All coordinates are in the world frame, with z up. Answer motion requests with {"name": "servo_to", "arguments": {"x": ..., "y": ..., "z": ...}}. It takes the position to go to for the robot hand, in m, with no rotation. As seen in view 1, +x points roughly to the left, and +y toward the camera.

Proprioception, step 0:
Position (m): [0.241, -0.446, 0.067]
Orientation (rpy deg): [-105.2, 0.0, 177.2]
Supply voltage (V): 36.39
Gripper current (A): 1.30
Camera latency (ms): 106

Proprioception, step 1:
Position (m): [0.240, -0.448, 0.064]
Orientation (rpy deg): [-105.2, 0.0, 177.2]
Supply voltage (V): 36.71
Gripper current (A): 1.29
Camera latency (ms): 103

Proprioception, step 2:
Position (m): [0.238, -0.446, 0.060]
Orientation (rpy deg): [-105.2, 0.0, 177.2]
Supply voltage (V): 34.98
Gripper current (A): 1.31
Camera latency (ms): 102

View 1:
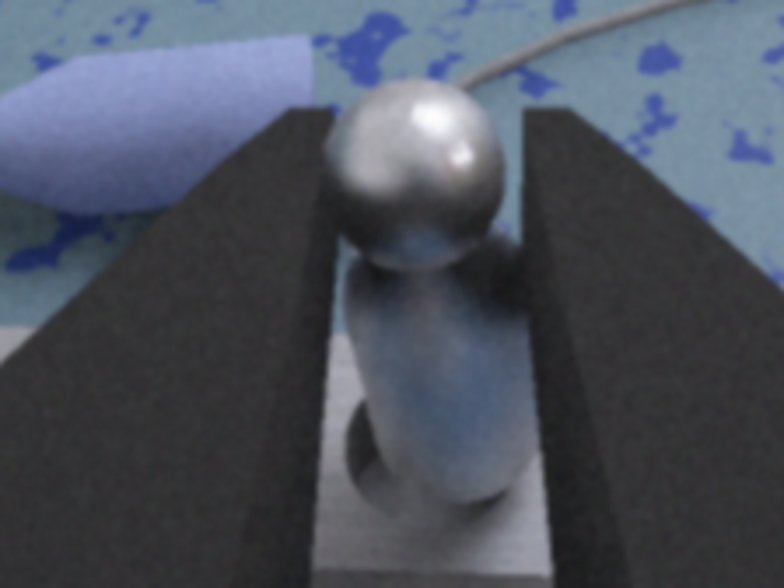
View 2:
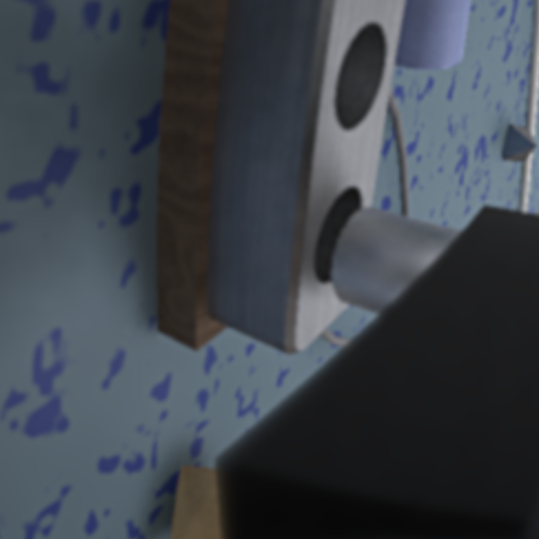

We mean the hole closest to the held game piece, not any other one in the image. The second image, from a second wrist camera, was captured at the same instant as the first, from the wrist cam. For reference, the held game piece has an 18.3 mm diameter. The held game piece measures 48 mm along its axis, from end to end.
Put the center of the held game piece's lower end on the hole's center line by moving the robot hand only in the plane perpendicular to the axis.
{"name": "servo_to", "arguments": {"x": 0.241, "y": -0.446, "z": 0.060}}

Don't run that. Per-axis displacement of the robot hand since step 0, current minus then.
[-0.003, 0.000, -0.007]

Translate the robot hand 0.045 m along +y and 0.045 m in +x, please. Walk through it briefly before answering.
Now at [0.238, -0.446, 0.060]
Move by [0.045, 0.045, 0.000]
x: 0.238 + 0.045 = 0.283
y: -0.446 + 0.045 = -0.401
z: 0.060 + 0.000 = 0.060
Answer: {"name": "servo_to", "arguments": {"x": 0.283, "y": -0.401, "z": 0.060}}
